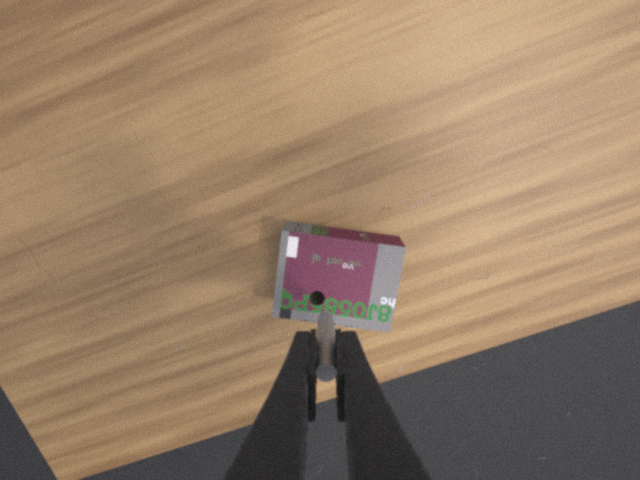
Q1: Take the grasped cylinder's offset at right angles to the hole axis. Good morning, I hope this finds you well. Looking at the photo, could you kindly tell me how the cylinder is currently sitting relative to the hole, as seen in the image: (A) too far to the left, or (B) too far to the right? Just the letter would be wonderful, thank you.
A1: B
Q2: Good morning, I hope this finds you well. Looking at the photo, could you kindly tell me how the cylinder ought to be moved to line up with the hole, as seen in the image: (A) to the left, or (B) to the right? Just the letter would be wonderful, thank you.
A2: A
